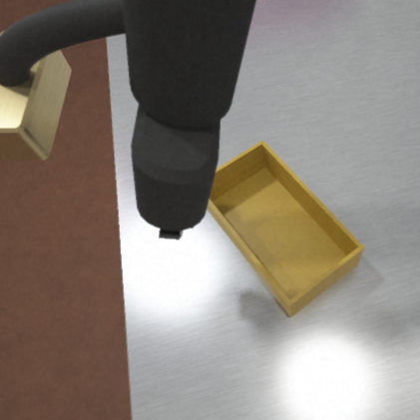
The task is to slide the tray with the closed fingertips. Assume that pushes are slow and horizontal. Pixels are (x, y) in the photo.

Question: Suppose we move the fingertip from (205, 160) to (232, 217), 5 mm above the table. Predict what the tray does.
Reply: It slides, and turns counterclockwise by about 15° (seen from above).
